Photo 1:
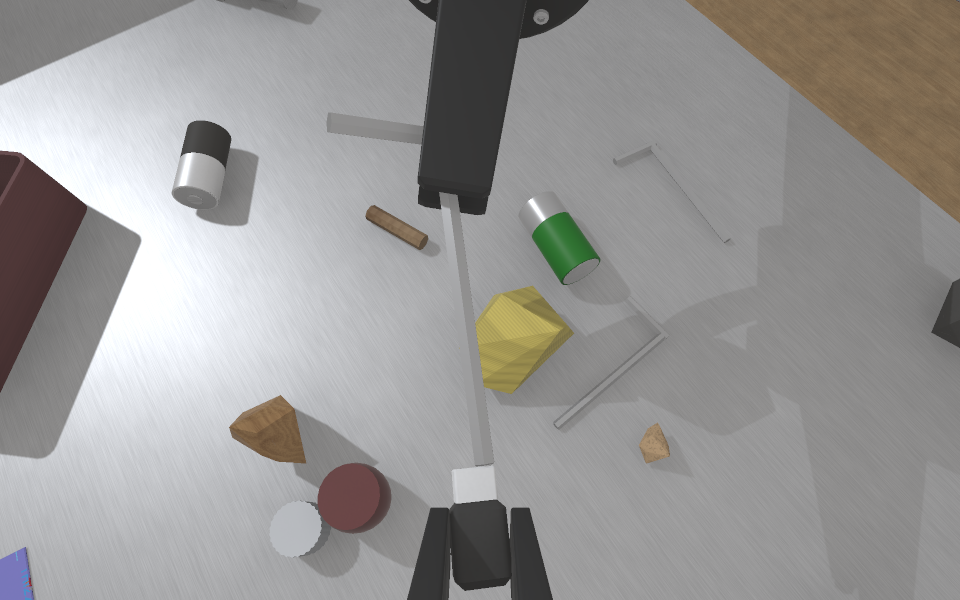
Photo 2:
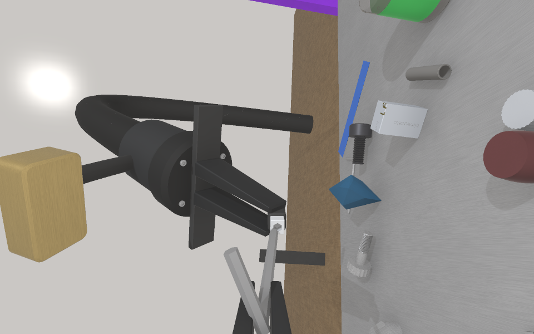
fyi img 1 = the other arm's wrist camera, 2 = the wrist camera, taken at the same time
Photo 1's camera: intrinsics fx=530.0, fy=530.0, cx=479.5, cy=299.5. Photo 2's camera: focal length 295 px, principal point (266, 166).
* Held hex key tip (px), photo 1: (484, 464)
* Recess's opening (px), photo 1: (472, 467)
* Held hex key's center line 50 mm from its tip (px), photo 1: (456, 252)
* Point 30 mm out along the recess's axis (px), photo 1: (461, 339)
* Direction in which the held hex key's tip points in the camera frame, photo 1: [0.14, 0.97, -0.20]
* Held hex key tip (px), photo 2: (274, 231)
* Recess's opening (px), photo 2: (277, 227)
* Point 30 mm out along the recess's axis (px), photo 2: (280, 252)
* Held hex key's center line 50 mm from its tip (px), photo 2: (268, 276)
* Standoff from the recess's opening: 0 mm
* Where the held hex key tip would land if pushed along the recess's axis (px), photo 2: (274, 231)
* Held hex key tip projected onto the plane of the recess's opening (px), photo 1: (485, 466)
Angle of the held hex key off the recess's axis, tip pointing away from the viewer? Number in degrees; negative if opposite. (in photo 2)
3
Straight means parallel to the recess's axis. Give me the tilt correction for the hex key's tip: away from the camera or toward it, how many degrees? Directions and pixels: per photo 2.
Toward the camera, 3°
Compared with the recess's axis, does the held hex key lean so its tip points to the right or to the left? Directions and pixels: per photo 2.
Right
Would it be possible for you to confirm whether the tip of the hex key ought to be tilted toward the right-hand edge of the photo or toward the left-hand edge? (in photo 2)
It ought to be tilted toward the left-hand edge.
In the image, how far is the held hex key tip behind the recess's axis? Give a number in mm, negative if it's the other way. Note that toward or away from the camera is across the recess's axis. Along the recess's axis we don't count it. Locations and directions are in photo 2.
2
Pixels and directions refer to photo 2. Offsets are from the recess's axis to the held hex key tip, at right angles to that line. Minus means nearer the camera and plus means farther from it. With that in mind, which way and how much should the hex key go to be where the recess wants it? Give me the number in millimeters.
-2 mm
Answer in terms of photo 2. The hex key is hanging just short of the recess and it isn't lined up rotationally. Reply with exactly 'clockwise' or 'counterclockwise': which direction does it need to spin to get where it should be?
clockwise
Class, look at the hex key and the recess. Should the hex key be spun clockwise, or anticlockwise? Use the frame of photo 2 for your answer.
clockwise
